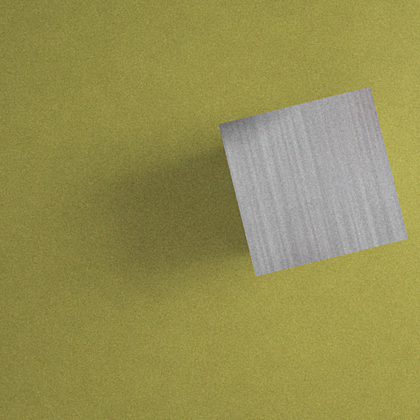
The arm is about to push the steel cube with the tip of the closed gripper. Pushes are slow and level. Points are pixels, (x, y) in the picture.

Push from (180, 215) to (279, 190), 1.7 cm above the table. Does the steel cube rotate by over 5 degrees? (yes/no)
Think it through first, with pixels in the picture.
In the picture, it goes mostly right.
The center of mass is at (314, 181).
The push's line passes through the center of mass.
Pushing right, through the center of mass, slides it with almost no turn.
Answer: no
